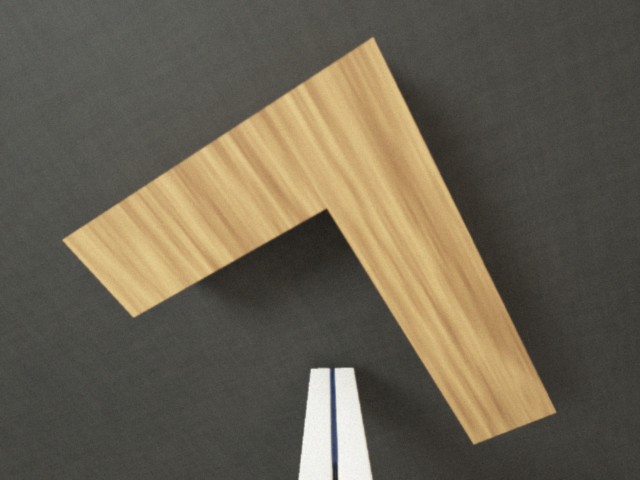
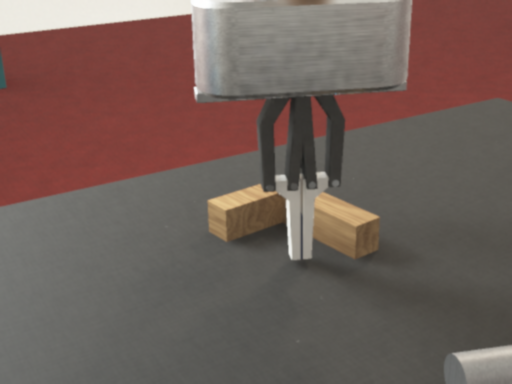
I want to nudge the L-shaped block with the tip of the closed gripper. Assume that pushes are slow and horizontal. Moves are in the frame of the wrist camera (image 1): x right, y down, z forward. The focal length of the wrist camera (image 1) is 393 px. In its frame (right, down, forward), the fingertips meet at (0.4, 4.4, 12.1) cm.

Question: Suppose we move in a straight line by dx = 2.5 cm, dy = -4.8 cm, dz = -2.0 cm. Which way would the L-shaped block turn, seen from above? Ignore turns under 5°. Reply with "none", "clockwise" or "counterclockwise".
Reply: counterclockwise
